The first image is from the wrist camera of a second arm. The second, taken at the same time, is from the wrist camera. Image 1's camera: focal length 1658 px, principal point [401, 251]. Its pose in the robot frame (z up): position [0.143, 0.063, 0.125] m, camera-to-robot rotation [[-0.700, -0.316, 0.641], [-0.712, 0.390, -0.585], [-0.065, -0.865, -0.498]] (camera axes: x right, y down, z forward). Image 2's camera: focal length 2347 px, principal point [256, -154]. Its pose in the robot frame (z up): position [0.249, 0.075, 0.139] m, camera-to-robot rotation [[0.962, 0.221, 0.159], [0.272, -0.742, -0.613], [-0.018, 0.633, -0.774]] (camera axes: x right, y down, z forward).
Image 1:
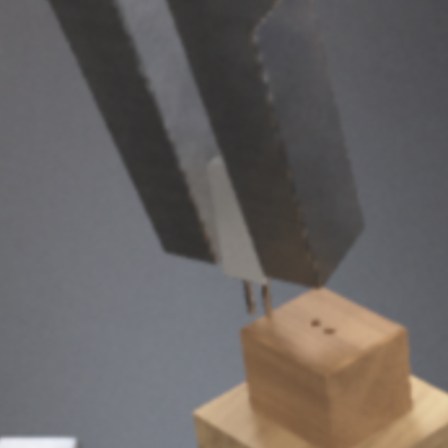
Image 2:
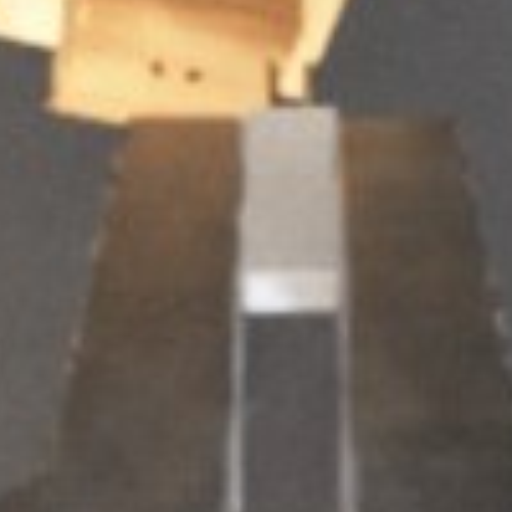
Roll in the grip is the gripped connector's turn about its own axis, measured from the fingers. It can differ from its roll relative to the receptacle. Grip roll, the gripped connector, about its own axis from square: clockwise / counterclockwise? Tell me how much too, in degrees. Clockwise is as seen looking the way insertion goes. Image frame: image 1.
Unclear from this view: somewhere between 12° clockwise and 17° counterclockwise. I'd look again from closer, or from another side.
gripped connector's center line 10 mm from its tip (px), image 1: [249, 243]
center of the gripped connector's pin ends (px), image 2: [290, 66]
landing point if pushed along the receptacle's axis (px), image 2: [290, 64]
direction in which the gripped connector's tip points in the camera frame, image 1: [0.08, 0.85, 0.51]
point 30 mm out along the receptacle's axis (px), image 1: [298, 97]
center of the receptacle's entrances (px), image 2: [174, 72]

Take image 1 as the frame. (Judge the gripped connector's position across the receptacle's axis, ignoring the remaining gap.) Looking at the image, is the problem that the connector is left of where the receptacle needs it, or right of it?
It's left of it.

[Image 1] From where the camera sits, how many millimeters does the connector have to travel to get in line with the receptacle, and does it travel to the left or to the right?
7.2 mm, to the right

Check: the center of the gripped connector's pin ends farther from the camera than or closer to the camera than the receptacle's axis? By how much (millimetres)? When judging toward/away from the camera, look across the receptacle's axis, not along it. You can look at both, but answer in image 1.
farther, 4.2 mm

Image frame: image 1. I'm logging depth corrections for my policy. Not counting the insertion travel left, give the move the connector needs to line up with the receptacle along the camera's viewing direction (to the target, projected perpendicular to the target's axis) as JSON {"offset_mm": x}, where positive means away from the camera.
{"offset_mm": -4.2}

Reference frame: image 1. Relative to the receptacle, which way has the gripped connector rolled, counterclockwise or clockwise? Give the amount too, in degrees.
Can't tell exactly from this view: probably between 13° counterclockwise and 42° counterclockwise. I'd look again from closer, or from another side.

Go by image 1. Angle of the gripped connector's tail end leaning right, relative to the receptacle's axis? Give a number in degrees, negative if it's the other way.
-1
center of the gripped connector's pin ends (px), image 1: [260, 314]
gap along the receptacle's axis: 0.2 mm
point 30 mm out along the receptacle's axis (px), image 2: [152, 417]
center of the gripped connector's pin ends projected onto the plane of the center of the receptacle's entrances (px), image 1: [260, 315]
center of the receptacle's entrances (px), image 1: [322, 326]
